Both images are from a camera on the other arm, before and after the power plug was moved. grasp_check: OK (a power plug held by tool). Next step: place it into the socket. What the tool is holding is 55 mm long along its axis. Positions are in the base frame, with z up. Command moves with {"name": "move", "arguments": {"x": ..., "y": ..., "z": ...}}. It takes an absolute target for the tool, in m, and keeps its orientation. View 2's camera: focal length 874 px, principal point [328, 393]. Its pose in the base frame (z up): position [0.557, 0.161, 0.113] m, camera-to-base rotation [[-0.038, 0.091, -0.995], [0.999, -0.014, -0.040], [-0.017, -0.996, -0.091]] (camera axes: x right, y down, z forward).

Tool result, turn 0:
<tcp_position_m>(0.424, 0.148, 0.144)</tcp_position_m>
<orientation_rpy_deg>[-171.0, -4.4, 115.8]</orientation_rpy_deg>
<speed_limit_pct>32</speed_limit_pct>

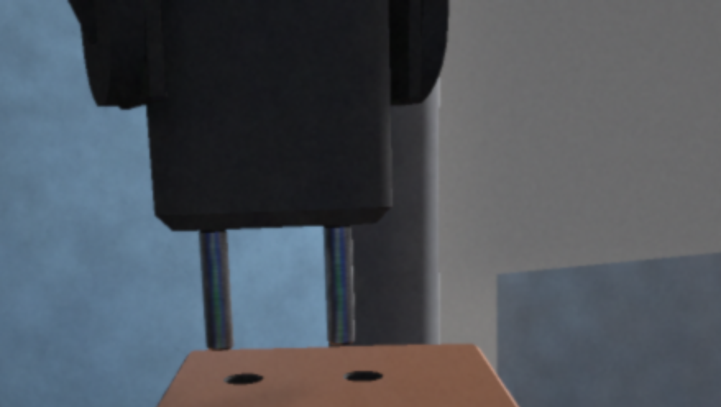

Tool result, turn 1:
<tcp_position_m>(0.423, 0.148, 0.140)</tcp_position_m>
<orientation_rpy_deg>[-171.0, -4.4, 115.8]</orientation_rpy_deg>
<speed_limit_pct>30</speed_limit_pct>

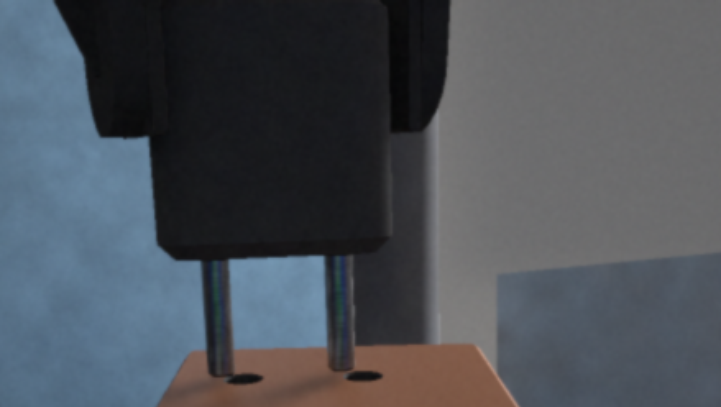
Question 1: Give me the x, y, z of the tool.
(0.423, 0.148, 0.140)
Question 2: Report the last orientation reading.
[-171.0, -4.4, 115.8]
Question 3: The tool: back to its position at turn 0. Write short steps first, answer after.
Now at (0.423, 0.148, 0.140)
Move by (0.001, 0.000, 0.004)
x: 0.423 + 0.001 = 0.424
y: 0.148 + 0.000 = 0.148
z: 0.140 + 0.004 = 0.144
So: {"name": "move", "arguments": {"x": 0.424, "y": 0.148, "z": 0.144}}
